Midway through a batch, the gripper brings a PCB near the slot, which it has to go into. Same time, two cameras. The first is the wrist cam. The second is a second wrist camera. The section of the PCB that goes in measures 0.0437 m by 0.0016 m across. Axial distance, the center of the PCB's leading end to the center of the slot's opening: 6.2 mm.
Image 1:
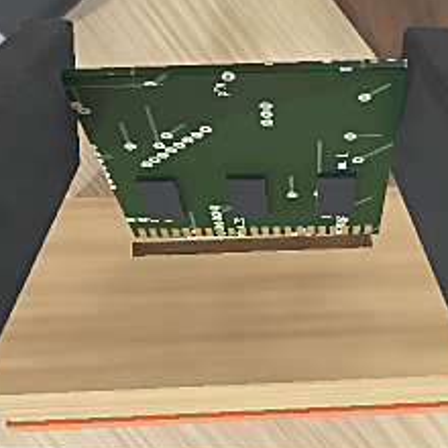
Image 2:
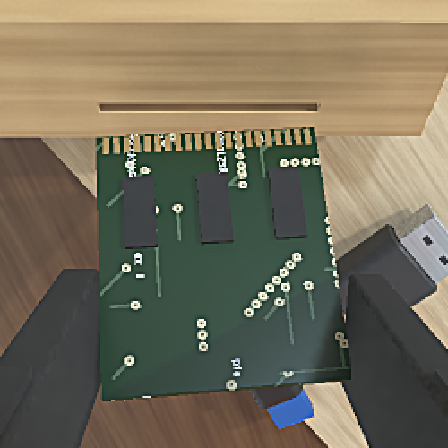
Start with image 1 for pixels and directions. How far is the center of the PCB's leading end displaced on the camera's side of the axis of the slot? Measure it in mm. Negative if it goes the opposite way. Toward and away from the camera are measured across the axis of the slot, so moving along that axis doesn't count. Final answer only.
0.1
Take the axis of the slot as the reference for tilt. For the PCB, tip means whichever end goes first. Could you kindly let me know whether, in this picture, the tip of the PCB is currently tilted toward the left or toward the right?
The tip is tilted toward the right.
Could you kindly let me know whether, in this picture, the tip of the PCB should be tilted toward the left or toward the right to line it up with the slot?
The tip should be tilted toward the left.
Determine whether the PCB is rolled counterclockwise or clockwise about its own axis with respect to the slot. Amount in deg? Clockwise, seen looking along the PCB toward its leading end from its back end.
3.4 degrees clockwise
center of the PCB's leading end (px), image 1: (255, 231)
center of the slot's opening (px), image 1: (252, 244)
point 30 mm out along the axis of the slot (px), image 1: (258, 171)
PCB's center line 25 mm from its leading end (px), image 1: (246, 167)
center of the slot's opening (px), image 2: (209, 108)
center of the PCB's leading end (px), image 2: (206, 133)
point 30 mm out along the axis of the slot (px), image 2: (206, 242)
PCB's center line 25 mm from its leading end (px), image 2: (216, 247)
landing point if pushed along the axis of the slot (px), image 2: (207, 107)
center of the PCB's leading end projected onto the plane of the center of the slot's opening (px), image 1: (254, 244)
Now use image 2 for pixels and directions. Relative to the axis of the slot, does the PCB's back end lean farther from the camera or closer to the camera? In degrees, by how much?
0.3 degrees farther
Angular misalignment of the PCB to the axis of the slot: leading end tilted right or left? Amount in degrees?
5.2 degrees left
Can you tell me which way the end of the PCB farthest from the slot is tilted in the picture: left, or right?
Right
